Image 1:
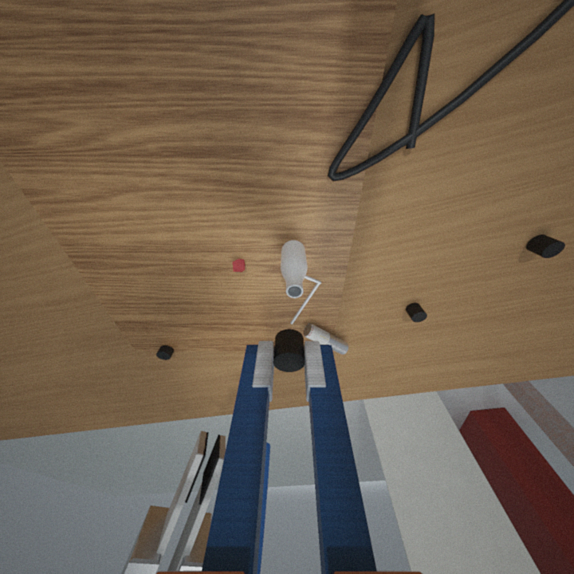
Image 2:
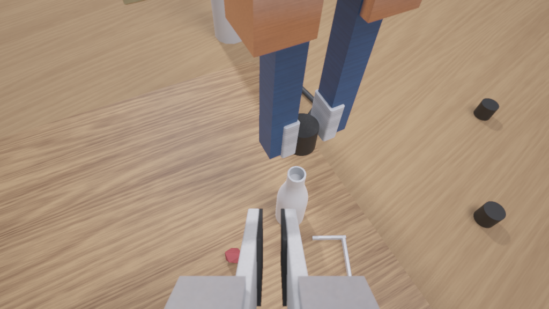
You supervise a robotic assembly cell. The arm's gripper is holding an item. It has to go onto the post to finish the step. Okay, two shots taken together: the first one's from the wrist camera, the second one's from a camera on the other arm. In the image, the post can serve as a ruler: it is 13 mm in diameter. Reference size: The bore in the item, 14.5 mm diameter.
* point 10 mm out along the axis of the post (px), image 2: (298, 166)
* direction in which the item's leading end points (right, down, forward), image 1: [0.01, -0.56, 0.83]
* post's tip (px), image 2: (296, 173)
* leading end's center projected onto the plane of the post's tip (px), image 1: (289, 295)
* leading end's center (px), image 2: (300, 144)
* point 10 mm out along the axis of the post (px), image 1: (295, 300)
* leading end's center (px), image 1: (289, 338)
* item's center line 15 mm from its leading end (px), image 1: (289, 360)
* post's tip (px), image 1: (294, 291)
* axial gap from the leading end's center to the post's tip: 41.6 mm

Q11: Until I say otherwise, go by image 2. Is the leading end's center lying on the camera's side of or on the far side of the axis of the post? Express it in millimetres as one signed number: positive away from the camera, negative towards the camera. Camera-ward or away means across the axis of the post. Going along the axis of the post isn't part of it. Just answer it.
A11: -5.4

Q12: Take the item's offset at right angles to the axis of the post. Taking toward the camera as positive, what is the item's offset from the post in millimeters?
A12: 5.4 mm
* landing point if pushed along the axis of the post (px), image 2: (294, 180)

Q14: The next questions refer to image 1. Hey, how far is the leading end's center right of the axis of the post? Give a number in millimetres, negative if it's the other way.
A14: -4.2

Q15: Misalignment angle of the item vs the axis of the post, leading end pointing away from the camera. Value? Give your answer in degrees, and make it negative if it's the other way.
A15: 1
